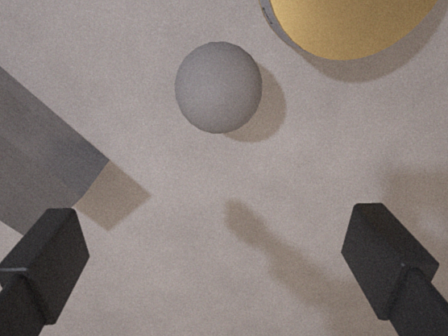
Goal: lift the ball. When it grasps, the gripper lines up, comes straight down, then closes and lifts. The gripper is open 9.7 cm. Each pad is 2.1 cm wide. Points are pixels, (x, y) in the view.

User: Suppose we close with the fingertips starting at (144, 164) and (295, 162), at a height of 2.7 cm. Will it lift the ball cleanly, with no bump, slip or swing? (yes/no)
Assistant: no
